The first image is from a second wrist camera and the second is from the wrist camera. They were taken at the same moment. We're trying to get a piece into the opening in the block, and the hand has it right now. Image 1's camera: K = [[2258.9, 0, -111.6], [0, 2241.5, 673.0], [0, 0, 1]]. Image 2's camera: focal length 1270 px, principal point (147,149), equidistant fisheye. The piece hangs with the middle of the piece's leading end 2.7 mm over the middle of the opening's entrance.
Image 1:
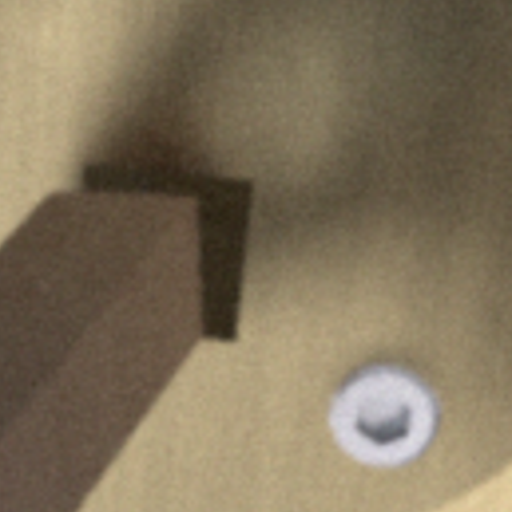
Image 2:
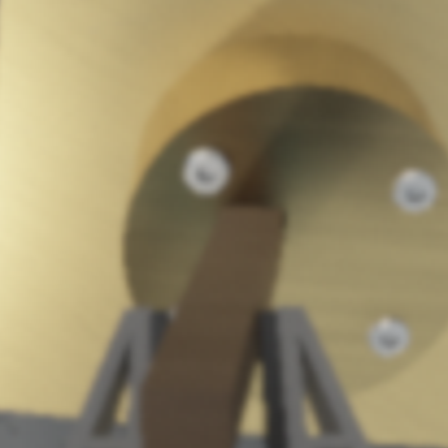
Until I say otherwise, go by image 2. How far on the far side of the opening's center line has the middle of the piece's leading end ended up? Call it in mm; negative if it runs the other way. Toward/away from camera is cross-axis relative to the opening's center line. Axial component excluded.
-1.7

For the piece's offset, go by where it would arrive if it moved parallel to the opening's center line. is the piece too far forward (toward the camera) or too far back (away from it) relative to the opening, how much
too far forward, 1.7 mm

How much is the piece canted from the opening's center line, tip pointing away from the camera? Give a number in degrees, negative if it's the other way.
8.8

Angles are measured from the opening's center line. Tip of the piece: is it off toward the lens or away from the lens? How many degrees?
Away from the lens, 8.8°

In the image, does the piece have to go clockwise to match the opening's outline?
Yes.

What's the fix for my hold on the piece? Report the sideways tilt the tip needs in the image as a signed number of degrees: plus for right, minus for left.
-6.2°

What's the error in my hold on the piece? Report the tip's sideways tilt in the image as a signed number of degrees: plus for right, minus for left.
6.2°

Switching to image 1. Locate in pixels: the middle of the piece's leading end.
(126,264)

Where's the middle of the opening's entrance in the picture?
(161,253)

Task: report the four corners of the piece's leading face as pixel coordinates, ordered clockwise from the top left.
(50,189), (196,197), (202,337), (62,327)

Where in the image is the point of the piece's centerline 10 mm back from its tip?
(72,330)

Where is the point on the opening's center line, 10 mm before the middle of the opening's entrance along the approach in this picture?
(131,301)

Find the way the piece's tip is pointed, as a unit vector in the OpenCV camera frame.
[0.40, -0.54, 0.74]

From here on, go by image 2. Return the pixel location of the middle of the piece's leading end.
(252,235)

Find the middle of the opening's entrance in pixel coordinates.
(251,238)

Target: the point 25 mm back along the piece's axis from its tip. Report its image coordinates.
(236,283)

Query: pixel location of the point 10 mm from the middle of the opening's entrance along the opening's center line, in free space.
(252,264)

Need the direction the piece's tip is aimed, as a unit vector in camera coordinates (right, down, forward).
[0.17, -0.20, 0.96]

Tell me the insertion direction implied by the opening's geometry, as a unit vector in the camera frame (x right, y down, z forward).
[0.05, -0.34, 0.94]

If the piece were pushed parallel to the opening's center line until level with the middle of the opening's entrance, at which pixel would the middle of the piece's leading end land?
(251,229)

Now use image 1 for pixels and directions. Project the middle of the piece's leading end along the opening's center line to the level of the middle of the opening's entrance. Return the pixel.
(135,252)

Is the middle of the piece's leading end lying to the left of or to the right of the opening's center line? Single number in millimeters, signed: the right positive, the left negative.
-1.7

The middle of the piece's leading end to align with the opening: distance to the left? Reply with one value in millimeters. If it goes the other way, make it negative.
-1.7
